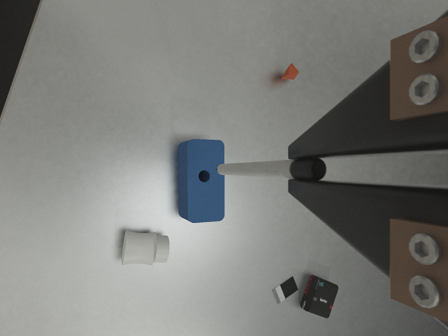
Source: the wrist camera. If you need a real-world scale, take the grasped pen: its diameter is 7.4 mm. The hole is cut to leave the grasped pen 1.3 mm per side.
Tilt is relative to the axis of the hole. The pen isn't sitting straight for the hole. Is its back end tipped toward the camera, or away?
Toward
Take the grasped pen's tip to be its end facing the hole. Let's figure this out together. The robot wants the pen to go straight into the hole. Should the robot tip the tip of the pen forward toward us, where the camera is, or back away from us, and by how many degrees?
Forward toward us, 8 degrees.
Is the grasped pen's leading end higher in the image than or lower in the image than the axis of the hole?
higher
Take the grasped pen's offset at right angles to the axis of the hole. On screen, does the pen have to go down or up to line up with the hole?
Down
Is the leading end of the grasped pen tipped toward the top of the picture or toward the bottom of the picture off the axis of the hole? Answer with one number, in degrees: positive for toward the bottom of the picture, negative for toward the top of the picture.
0
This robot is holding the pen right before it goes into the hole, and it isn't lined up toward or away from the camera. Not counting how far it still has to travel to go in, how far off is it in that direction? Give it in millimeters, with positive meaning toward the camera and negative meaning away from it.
+1 mm
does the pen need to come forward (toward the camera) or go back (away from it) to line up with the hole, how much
back, 1 mm
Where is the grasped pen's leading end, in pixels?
[216, 169]
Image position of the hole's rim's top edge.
[204, 170]
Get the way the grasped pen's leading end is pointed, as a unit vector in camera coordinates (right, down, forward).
[-0.26, 0.00, 0.97]
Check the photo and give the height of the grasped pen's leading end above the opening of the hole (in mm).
29 mm
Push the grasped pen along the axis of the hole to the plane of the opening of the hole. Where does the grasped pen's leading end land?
[202, 169]
